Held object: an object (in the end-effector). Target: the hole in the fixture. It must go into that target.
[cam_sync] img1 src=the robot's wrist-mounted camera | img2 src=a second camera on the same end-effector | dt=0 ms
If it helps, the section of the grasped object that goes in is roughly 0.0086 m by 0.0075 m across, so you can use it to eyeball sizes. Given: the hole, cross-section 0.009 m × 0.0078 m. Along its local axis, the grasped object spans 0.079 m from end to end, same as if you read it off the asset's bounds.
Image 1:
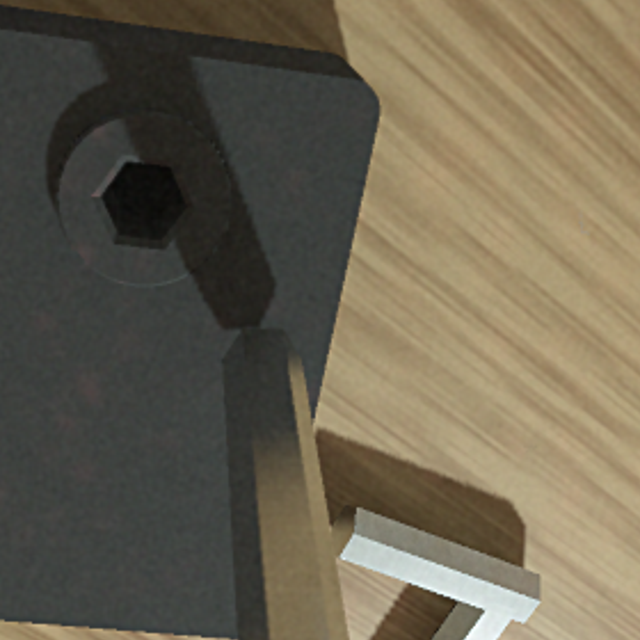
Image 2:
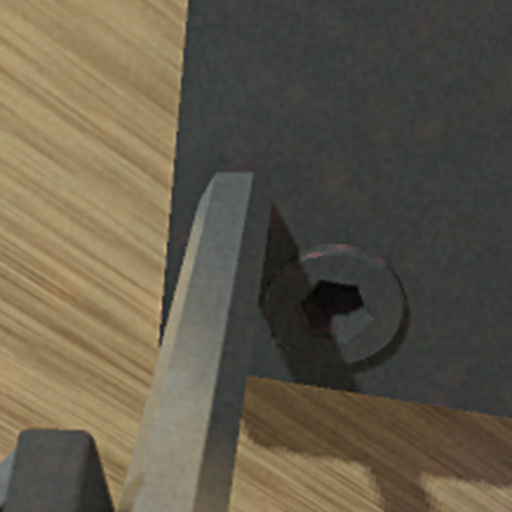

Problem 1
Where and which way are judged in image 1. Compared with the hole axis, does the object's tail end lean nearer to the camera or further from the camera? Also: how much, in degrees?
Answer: further, 6°
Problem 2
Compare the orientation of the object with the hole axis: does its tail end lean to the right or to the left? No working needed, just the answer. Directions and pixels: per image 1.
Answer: left
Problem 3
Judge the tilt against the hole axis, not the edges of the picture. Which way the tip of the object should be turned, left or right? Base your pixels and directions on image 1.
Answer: It should be turned to the left.
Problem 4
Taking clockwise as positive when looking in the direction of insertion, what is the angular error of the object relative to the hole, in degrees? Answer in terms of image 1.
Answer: -8°
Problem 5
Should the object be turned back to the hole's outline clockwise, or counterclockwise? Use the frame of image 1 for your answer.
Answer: clockwise
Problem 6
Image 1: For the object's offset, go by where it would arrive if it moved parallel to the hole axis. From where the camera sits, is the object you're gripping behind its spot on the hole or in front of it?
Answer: Behind
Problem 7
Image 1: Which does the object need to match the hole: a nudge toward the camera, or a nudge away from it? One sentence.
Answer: It needs a nudge toward the camera.
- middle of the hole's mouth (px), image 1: (143, 203)
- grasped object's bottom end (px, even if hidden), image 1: (261, 356)
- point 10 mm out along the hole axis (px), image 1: (143, 234)
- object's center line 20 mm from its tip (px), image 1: (273, 465)
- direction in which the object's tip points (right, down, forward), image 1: [-0.02, -0.61, 0.79]
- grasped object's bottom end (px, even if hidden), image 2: (235, 200)
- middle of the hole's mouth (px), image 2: (333, 311)
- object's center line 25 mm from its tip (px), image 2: (214, 304)
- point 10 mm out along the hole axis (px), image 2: (330, 360)
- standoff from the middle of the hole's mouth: 1 mm
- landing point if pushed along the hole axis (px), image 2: (237, 194)
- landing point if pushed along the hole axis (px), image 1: (260, 350)
